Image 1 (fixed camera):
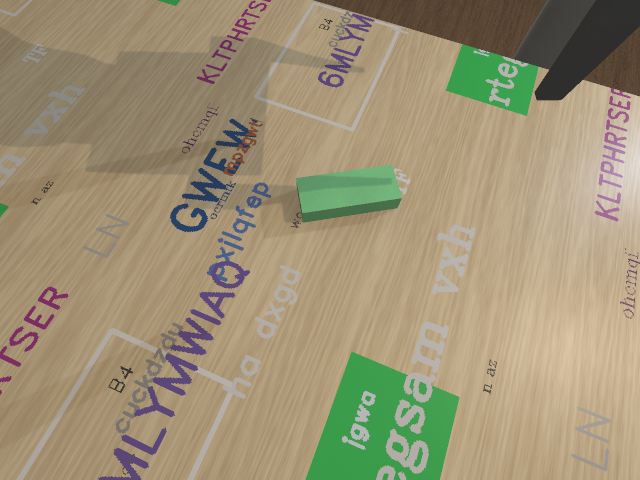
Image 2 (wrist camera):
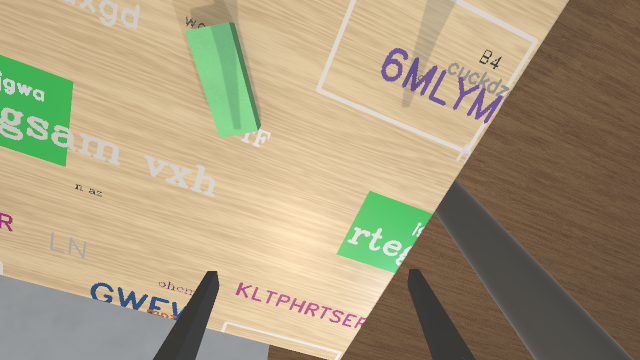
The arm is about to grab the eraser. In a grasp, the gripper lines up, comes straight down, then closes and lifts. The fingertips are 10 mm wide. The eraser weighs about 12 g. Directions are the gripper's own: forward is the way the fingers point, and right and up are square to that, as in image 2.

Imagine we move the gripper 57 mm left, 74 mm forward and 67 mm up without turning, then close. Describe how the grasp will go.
It's held firmly, and lifts cleanly.
